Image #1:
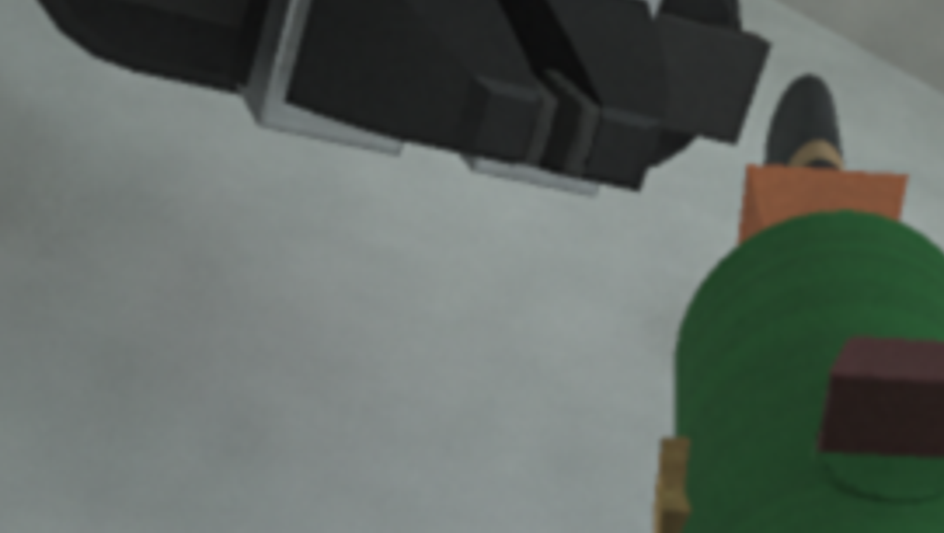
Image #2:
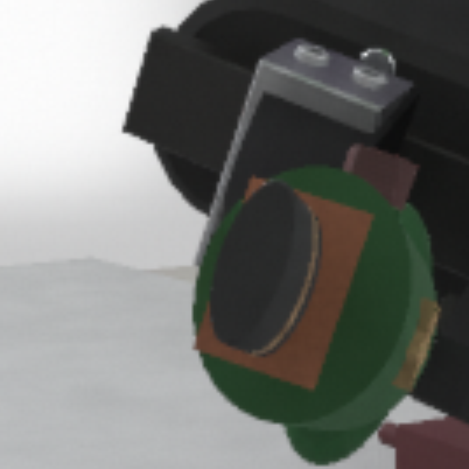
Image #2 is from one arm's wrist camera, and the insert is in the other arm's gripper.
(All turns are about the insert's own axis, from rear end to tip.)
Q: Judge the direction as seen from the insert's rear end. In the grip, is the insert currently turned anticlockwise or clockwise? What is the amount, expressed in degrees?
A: Clockwise, 5.3°

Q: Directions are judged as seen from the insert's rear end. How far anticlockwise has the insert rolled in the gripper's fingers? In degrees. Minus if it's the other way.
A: -5.3

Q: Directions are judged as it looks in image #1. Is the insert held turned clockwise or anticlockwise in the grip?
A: Clockwise

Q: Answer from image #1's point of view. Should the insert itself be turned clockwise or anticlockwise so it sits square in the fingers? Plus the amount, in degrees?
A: Anticlockwise, 5.3°
